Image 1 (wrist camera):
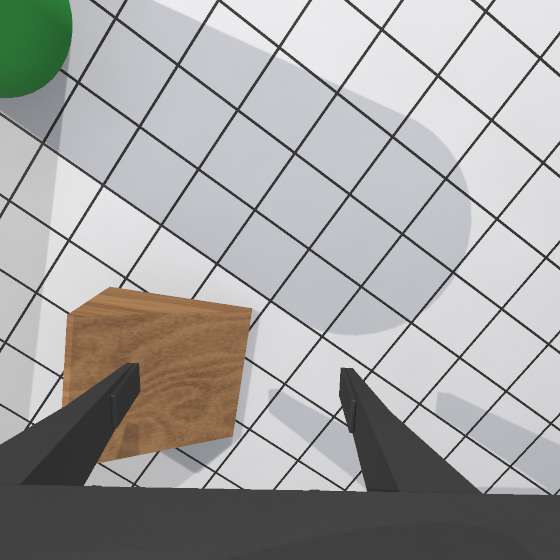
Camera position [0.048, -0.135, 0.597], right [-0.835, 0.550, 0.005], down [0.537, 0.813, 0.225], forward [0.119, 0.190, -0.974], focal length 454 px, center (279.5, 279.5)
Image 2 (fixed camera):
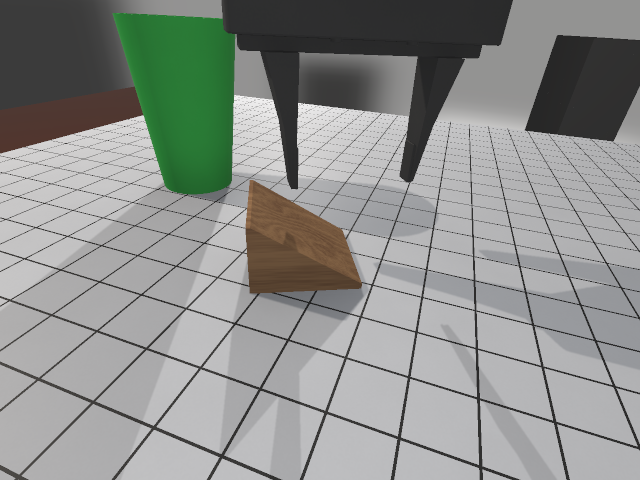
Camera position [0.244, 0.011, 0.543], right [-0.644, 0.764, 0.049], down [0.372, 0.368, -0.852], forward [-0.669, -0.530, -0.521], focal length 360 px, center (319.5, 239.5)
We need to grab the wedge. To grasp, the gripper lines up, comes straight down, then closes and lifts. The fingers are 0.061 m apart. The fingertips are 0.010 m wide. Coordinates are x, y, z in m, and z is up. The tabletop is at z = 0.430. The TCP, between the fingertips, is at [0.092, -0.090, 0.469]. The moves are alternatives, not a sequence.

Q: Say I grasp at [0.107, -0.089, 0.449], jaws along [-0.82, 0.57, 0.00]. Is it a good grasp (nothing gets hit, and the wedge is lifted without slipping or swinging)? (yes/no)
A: no

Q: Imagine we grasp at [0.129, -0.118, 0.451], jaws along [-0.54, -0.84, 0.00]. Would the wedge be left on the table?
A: Yes

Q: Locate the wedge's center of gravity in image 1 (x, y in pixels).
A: [145, 372]
